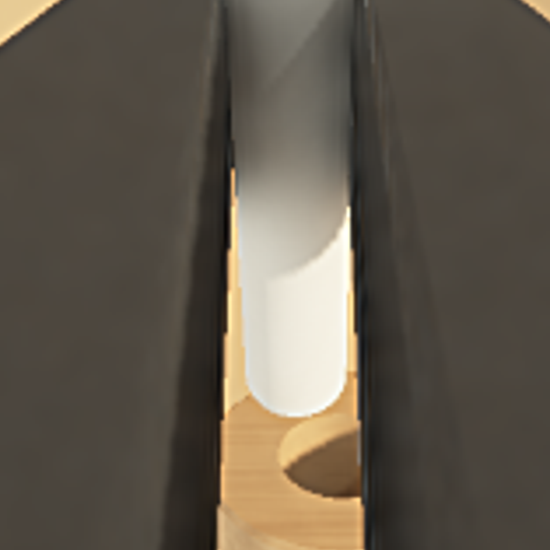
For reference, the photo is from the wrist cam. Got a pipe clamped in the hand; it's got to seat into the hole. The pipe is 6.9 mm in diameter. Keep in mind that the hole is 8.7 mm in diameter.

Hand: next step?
Tilt the pipe's rear end 20° away from the camera, pivoting on its leading end. Shift the pipe 3 mm right and 3 mm towards the camera. Then slide it straight in.
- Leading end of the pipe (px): (295, 372)
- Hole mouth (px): (341, 454)
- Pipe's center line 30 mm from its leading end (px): (290, 91)
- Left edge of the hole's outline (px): (278, 454)
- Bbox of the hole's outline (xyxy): [279, 414, 404, 498]
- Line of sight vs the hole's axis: 49°
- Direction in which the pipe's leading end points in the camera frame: [0.01, 0.67, 0.75]
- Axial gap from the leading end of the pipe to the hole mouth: 5 mm
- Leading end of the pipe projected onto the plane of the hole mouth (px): (295, 427)
